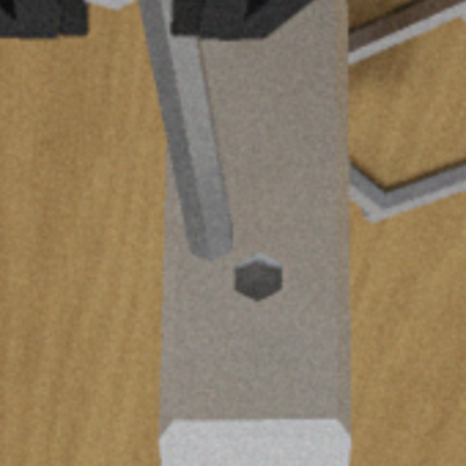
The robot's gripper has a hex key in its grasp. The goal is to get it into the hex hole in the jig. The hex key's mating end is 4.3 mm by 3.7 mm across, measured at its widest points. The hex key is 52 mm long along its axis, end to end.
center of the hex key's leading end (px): (212, 243)
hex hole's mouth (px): (258, 277)
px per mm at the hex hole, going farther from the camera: 9.8
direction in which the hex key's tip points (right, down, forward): [0.23, 0.42, 0.88]
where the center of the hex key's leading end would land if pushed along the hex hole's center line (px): (214, 281)
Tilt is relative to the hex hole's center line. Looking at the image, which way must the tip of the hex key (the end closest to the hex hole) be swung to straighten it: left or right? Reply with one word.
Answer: left
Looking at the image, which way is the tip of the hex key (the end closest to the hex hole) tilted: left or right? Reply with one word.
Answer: right
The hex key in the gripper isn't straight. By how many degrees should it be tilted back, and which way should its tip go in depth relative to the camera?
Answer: 6°, tip away from the camera
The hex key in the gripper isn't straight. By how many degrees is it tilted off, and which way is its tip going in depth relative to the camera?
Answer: 6°, tip toward the camera
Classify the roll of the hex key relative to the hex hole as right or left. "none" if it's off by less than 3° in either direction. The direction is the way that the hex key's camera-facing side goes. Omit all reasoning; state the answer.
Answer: none
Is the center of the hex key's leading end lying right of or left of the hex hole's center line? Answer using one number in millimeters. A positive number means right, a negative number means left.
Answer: -3.9
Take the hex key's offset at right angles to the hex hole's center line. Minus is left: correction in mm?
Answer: 3.9 mm
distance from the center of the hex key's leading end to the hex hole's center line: 3.9 mm
